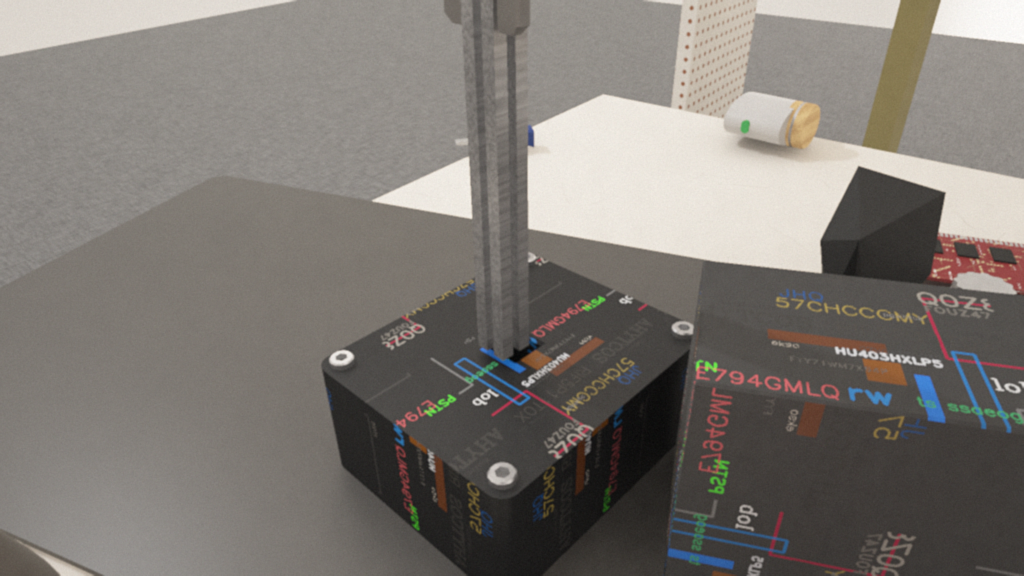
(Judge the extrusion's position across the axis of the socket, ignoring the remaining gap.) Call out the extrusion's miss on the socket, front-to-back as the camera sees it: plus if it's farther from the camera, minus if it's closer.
-3.1 mm
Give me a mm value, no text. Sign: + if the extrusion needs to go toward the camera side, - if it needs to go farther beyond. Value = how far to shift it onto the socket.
-3.1
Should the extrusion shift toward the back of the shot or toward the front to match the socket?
Toward the back
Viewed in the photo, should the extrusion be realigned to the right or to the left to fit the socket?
Right
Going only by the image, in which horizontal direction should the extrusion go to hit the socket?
Rightward
